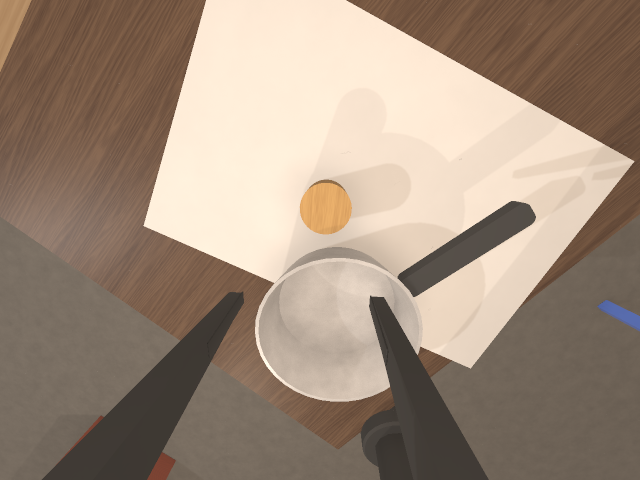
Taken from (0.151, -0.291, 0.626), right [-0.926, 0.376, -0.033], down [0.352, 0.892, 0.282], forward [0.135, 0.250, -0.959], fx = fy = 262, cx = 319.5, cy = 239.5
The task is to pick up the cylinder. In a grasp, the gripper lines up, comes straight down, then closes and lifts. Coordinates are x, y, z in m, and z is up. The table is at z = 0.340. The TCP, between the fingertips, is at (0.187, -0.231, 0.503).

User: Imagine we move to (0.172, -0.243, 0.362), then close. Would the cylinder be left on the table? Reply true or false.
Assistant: false

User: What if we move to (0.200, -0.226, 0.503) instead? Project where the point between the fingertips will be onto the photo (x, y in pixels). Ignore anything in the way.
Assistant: (288, 316)

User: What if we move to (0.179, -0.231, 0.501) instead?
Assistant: (321, 291)

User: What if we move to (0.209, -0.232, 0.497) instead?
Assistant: (270, 304)

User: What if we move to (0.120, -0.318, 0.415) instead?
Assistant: (355, 110)
